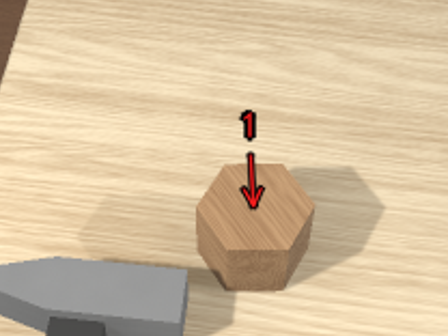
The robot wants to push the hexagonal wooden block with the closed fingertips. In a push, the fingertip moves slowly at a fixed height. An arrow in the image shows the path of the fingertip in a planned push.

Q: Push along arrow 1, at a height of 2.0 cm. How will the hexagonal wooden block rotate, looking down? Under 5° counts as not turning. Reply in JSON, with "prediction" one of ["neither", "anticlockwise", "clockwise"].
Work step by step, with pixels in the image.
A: The push goes from (250, 155) to (253, 205).
In the image, it goes mostly down.
The center of mass is at (254, 228).
The push's line passes through the center of mass.
Pushing down, through the center of mass, slides it with almost no turn.
Answer: {"prediction": "neither"}
